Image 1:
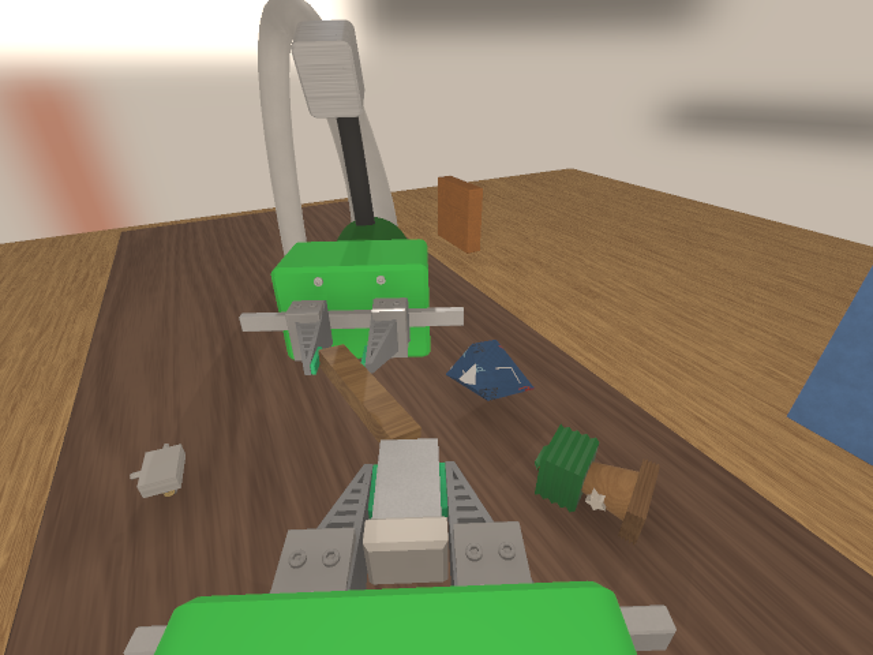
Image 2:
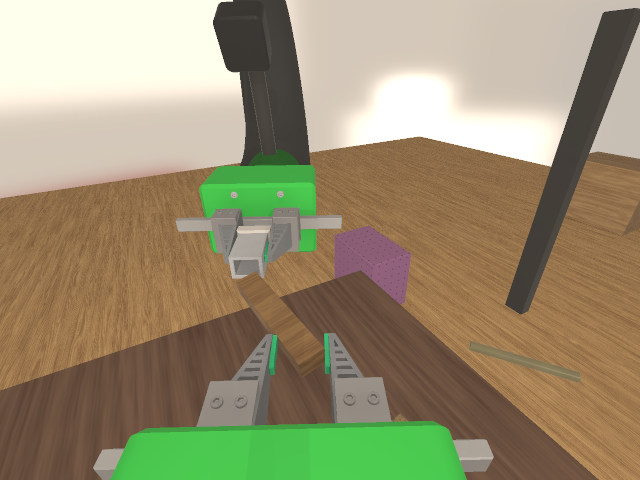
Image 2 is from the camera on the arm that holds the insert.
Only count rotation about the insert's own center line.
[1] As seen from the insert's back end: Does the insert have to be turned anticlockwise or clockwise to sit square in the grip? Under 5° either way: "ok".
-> clockwise
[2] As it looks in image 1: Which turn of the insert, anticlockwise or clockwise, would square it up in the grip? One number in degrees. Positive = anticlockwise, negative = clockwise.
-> +7.7
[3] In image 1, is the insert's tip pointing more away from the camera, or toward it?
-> toward
